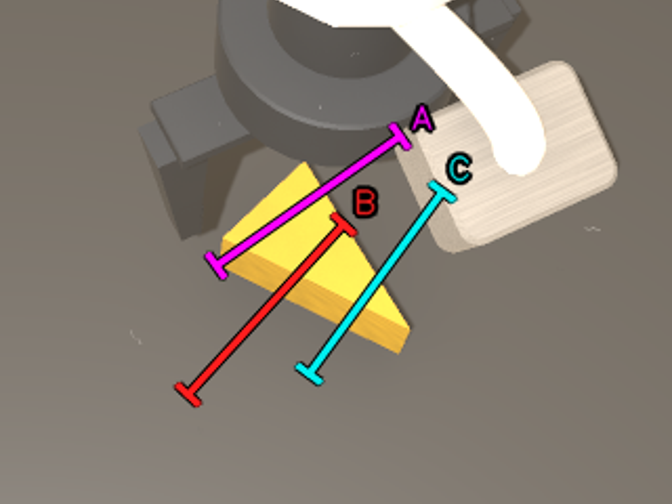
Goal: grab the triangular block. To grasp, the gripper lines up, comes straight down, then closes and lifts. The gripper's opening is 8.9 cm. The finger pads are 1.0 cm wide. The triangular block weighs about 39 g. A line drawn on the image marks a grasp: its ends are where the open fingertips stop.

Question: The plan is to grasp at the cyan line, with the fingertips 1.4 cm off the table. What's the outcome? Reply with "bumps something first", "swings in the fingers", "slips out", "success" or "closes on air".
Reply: success
